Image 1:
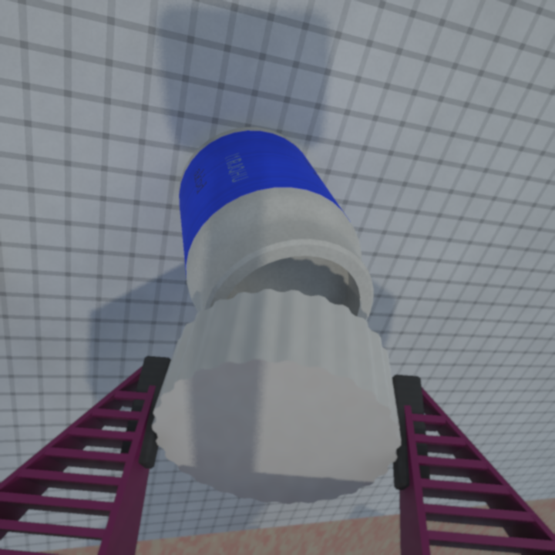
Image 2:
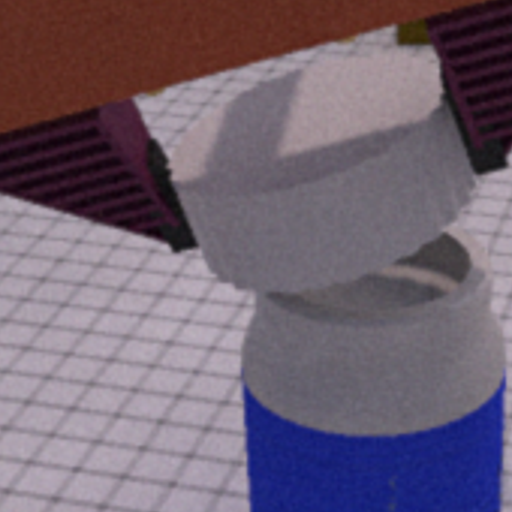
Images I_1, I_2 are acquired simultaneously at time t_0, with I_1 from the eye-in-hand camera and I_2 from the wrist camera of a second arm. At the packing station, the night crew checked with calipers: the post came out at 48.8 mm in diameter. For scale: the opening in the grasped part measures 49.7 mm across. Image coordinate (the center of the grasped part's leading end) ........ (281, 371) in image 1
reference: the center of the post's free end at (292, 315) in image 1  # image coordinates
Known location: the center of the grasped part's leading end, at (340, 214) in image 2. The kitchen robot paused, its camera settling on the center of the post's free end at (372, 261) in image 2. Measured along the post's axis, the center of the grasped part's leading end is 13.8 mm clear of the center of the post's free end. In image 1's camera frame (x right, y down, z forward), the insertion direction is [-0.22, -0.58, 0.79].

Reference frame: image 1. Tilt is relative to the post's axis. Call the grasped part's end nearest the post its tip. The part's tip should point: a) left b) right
a
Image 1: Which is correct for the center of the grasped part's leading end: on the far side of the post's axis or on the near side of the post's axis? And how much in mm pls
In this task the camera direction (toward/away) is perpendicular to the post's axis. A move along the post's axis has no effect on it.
Far side, 4.5 mm
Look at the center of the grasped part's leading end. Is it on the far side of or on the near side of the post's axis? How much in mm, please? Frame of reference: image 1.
Far side, 4.5 mm
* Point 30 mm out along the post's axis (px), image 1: (323, 401)
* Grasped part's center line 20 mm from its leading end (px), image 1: (275, 439)
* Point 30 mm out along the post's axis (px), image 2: (371, 125)
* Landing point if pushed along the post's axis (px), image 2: (341, 276)
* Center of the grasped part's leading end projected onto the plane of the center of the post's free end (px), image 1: (270, 335)
